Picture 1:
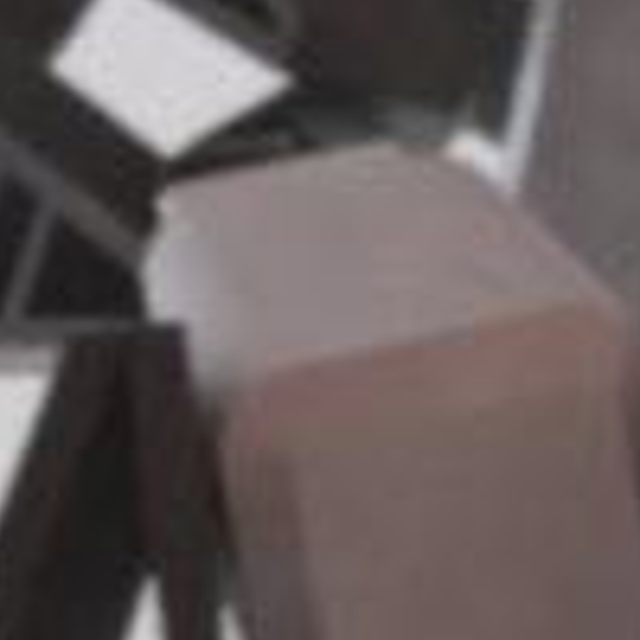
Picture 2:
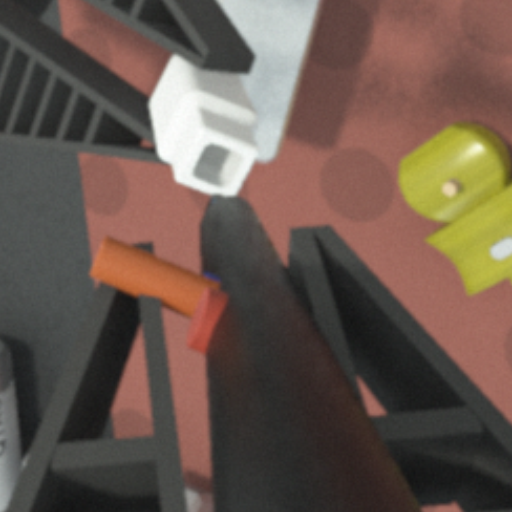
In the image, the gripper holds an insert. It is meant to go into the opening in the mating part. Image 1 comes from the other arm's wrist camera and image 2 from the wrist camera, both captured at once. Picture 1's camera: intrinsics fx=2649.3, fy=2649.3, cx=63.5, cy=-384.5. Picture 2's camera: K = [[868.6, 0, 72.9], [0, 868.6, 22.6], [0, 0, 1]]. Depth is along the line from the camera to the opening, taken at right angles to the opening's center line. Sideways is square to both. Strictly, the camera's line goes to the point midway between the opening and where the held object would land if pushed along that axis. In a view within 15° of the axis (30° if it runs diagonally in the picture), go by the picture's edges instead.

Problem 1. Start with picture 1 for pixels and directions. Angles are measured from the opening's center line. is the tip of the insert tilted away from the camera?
no
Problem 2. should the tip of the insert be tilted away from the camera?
yes
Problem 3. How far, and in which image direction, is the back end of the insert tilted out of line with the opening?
10° to the right
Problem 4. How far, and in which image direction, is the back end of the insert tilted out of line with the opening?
10° to the right
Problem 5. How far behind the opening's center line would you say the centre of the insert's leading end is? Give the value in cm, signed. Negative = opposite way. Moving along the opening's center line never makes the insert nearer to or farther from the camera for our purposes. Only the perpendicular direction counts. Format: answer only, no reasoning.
0.05
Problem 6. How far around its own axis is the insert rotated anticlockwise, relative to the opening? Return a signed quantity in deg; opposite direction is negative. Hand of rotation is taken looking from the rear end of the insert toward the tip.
3
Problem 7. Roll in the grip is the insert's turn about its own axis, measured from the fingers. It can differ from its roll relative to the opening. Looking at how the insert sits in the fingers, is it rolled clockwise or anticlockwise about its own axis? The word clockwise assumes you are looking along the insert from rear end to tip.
clockwise
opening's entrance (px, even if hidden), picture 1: (298, 279)
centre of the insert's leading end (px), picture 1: (229, 210)
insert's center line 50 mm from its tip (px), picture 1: (357, 124)
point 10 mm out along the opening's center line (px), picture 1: (248, 198)
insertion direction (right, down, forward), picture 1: [0.10, 0.05, -0.99]
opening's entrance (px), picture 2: (217, 166)
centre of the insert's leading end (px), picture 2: (224, 217)
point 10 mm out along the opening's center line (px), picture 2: (231, 208)
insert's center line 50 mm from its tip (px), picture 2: (280, 417)
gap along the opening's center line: 1.14 cm
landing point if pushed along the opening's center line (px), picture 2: (210, 168)
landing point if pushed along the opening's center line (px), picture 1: (284, 304)
